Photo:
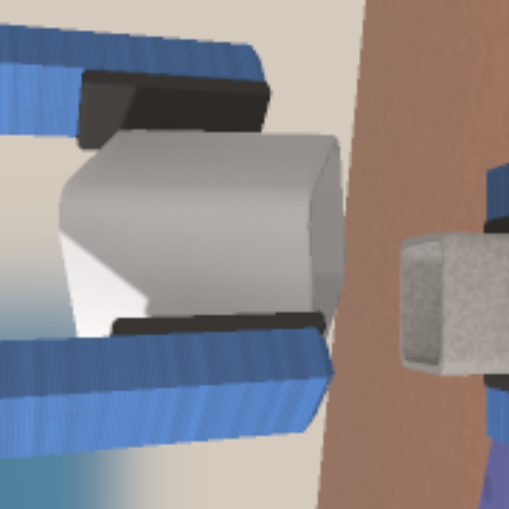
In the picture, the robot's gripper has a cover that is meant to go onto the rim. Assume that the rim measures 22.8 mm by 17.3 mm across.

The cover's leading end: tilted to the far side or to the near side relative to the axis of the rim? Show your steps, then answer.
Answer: If it were straight, the cover would be seen about 80° from end-on
It's seen about 99° from end-on
Its tail end leans 99 - 80 = 19° to the far side, so its leading end points to the near side
Final answer: near side
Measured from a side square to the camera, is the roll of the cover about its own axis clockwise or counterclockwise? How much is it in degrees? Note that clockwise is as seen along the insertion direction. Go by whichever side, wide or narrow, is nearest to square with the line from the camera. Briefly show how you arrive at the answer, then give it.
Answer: Across its leading end, its midline runs from (324, 159) to (333, 319)
Square to the camera, that would run from (329, 154) to (328, 329)
So it's rolled about 24° clockwise
Final answer: 24° clockwise
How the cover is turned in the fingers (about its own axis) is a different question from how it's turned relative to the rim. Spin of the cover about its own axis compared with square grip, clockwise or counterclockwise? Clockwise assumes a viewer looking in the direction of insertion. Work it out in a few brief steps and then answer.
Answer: Across its leading end, its midline runs from (324, 159) to (333, 319)
Square in the fingers, that would run from (317, 188) to (338, 289)
So it's rolled about 31° counterclockwise
Final answer: counterclockwise
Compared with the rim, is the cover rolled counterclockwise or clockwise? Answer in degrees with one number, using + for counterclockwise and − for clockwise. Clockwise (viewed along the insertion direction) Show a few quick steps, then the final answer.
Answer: Across its leading end, its midline runs from (324, 159) to (333, 319)
Matched to the rim, that would run from (330, 155) to (327, 329)
So it's rolled about 27° clockwise
Final answer: -27
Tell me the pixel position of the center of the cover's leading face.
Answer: (329, 242)
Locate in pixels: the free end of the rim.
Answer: (420, 303)
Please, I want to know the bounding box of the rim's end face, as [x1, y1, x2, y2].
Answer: [400, 230, 444, 376]
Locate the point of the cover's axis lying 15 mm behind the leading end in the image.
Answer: (207, 240)
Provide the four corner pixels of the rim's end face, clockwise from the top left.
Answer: (400, 240), (444, 230), (444, 376), (400, 366)
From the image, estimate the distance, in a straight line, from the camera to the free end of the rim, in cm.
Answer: 14.1 cm
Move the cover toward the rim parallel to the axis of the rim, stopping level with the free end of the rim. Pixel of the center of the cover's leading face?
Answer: (420, 244)
